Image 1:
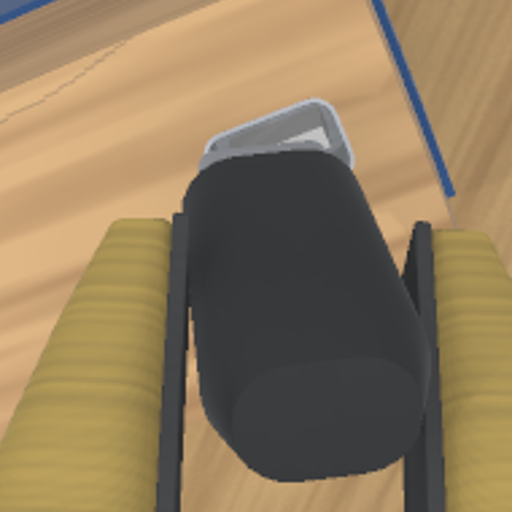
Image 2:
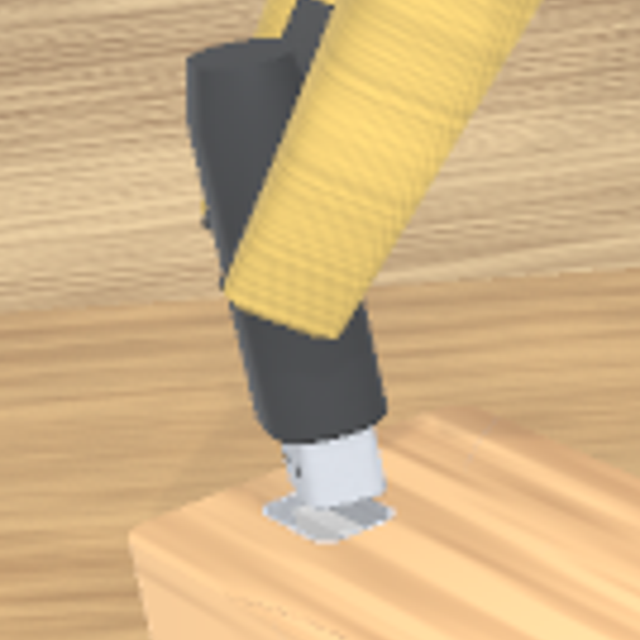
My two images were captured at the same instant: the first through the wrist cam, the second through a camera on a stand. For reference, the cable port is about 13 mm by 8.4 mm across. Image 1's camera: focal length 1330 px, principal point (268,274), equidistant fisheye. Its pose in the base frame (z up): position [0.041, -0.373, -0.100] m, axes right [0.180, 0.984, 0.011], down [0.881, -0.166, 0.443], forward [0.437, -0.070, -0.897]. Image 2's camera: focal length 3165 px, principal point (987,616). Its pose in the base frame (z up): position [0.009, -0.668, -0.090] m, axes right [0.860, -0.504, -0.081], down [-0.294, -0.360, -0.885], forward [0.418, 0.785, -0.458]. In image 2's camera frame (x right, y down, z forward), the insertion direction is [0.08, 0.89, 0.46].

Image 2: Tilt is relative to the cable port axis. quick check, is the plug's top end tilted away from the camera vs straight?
yes

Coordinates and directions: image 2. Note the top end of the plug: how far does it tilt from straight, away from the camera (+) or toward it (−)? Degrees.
5°

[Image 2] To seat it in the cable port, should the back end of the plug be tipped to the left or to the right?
right

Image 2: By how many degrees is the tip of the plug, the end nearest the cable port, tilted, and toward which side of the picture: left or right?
2° to the right

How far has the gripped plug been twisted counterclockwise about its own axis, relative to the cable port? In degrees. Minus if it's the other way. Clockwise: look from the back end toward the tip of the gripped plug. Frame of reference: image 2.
-18

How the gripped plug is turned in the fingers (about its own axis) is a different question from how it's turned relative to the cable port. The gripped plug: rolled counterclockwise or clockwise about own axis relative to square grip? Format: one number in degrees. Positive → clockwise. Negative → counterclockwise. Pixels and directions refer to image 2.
-7

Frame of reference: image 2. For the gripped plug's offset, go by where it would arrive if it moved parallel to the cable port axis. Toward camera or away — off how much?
1.4 mm toward the camera.

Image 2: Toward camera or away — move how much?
1.4 mm away from the camera.

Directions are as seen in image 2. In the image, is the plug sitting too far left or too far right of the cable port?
Right

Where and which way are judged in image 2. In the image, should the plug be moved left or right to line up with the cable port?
Left
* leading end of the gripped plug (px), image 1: (264,182)
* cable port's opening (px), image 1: (279,157)
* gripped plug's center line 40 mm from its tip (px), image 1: (319,389)
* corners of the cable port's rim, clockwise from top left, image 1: (201,144), (325,96), (356,171), (235,217)
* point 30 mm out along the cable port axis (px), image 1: (286,297)
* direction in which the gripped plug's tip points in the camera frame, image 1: [-0.10, -0.42, 0.90]
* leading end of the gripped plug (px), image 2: (338,486)
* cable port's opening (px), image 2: (327,512)
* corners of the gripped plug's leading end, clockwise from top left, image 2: (286,479), (362,460), (391,493), (313,514)
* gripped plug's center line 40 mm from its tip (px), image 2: (249,97)
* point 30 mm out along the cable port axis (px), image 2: (273,232)
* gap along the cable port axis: 3.1 mm
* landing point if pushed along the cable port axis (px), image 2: (343,514)
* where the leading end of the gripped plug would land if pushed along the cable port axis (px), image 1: (264,170)
